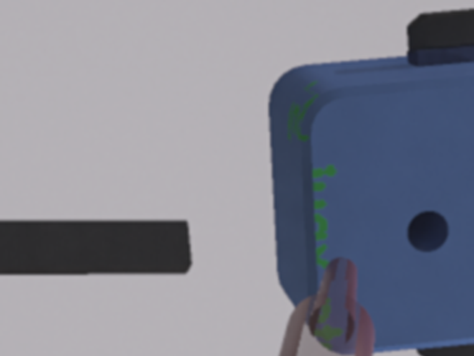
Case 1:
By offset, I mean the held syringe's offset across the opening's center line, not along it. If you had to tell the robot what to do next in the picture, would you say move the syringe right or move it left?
I'd say move it right.

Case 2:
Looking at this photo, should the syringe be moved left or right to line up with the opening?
It should be moved right.

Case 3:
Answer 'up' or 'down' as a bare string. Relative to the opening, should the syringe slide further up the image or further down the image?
up

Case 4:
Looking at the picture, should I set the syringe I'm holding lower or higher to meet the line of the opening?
higher

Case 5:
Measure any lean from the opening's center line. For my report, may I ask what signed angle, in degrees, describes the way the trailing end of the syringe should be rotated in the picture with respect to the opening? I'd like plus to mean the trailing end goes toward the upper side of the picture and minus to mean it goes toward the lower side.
+2°

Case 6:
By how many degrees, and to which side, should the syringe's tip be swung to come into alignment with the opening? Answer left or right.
15 degrees, left
